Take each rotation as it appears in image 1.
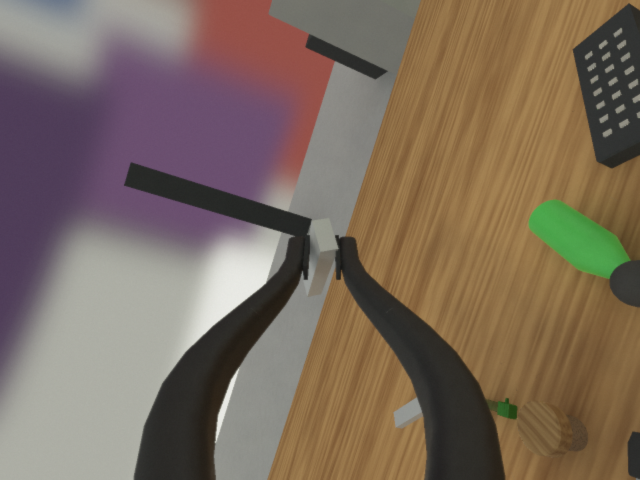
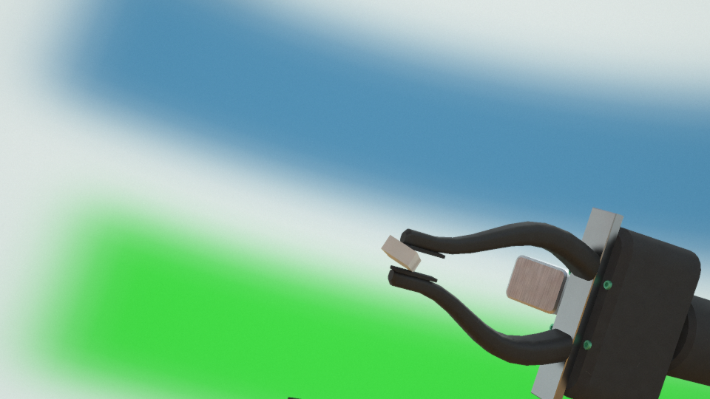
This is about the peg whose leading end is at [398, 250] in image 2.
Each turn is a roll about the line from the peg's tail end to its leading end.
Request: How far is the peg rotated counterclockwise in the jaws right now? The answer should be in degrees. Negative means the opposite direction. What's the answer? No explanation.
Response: 15
